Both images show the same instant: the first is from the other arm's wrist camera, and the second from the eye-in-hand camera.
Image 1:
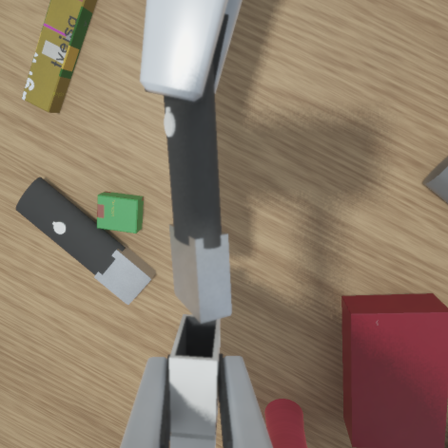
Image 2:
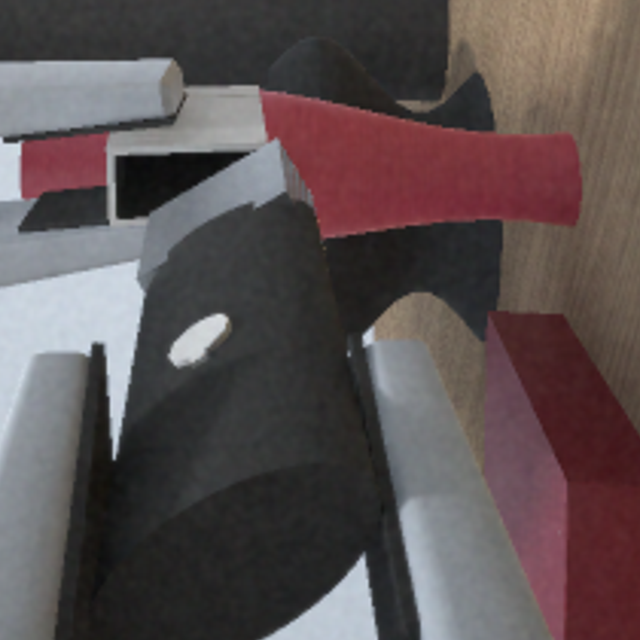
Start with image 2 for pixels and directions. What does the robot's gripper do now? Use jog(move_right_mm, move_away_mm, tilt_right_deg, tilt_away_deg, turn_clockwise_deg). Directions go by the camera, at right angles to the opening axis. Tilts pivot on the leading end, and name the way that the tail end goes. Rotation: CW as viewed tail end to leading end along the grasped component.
jog(-6.6, -0.1, 1, 4, 29)
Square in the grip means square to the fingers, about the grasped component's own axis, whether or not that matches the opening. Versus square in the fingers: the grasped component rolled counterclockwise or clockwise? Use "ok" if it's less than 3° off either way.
counterclockwise
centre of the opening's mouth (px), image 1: (197, 334)
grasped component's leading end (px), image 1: (201, 305)
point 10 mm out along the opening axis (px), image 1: (198, 304)
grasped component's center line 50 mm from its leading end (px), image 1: (190, 147)
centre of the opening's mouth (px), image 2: (188, 184)
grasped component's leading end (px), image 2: (230, 202)
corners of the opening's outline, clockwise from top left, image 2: (113, 155), (259, 149), (261, 214), (116, 219)
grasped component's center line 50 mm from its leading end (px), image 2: (231, 358)
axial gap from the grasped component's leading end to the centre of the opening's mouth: 7 mm
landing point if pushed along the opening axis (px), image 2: (229, 185)
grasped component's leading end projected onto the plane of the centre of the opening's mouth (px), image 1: (200, 324)
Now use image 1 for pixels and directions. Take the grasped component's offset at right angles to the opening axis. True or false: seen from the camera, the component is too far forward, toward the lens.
False
